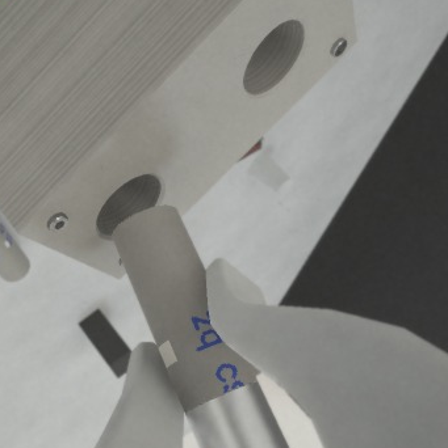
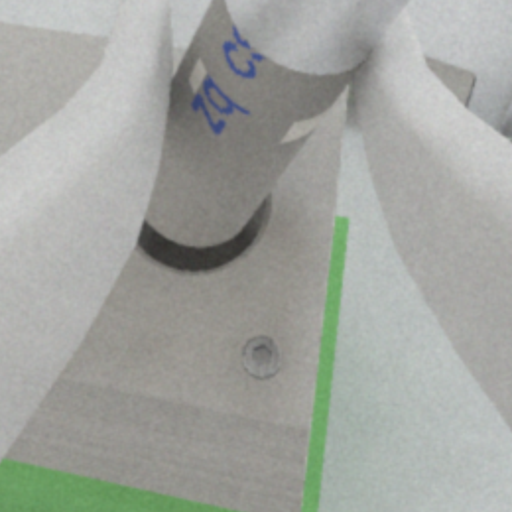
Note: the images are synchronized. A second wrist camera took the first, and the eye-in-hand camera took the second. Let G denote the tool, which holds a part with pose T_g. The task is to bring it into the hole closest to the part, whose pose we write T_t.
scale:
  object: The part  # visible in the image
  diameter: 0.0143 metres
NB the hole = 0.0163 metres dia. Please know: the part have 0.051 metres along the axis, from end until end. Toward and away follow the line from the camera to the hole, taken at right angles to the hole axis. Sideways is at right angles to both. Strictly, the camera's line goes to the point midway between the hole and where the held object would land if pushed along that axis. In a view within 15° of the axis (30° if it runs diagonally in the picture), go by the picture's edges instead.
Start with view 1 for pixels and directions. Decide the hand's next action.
Tilt the part's tail end 17° right and 6° towards the camera, pivoting on its leading end. Then guide it straight in.
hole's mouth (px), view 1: [131, 208]
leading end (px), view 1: [144, 223]
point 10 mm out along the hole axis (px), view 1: [161, 239]
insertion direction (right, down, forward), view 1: [-0.59, -0.66, 0.47]
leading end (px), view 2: [191, 185]
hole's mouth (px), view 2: [194, 198]
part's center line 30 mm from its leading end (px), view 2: [278, 42]
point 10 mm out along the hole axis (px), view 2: [189, 158]
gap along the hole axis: 5.0 mm
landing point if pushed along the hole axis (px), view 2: [194, 204]
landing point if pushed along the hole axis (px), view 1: [129, 207]

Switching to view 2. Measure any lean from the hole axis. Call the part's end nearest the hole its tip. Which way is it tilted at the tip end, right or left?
left

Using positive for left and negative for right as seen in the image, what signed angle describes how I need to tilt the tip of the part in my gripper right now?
-18°
